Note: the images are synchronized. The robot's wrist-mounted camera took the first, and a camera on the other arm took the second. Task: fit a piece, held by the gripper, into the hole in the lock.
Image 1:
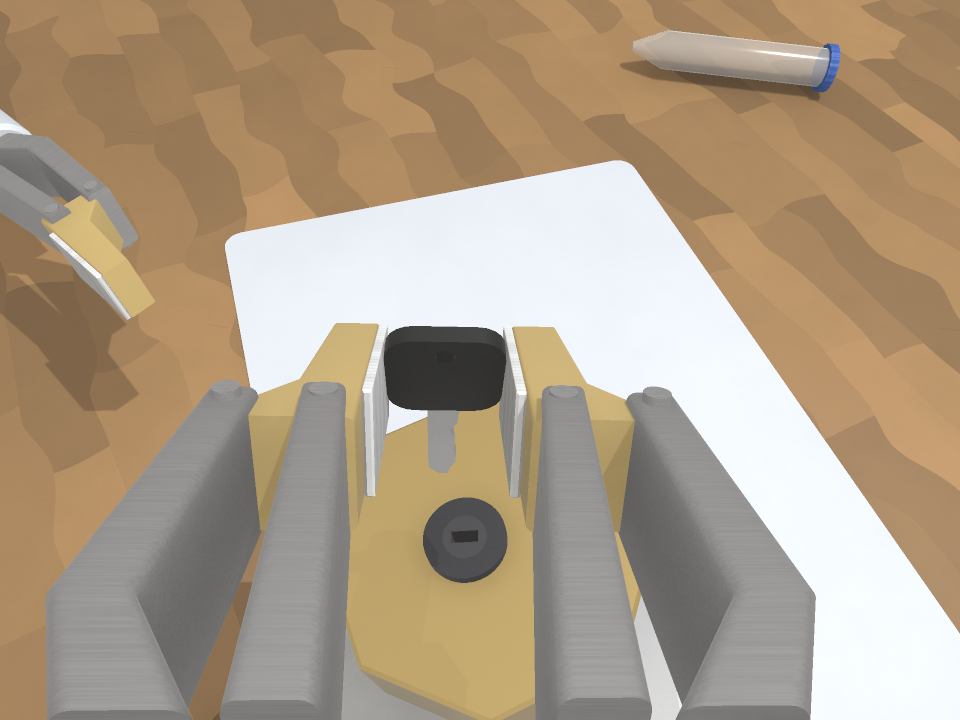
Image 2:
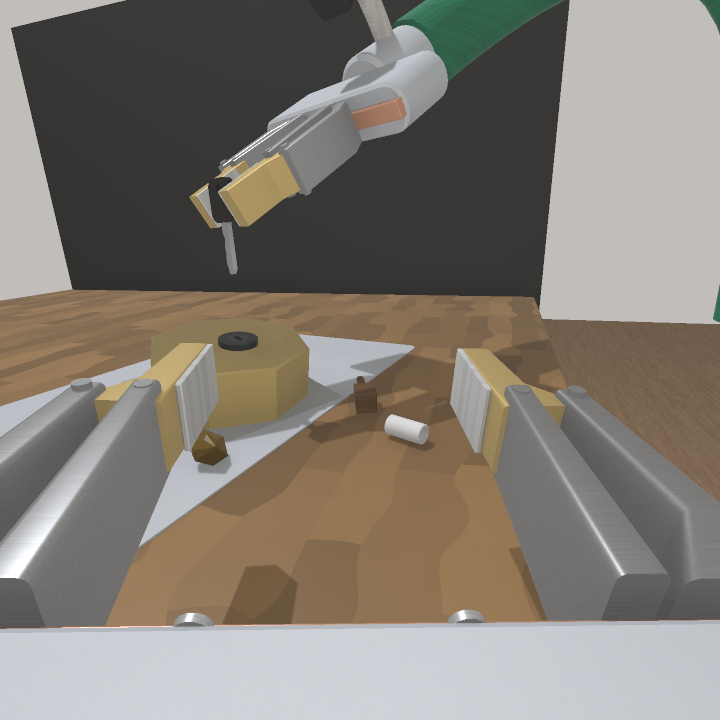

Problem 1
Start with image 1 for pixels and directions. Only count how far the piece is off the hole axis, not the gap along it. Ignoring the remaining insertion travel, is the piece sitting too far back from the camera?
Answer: Yes.

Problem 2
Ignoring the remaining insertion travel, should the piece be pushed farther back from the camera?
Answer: No.

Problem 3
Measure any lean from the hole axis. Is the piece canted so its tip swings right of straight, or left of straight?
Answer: Left

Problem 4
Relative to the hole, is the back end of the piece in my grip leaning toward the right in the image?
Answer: Yes

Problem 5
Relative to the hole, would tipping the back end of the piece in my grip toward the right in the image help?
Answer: No
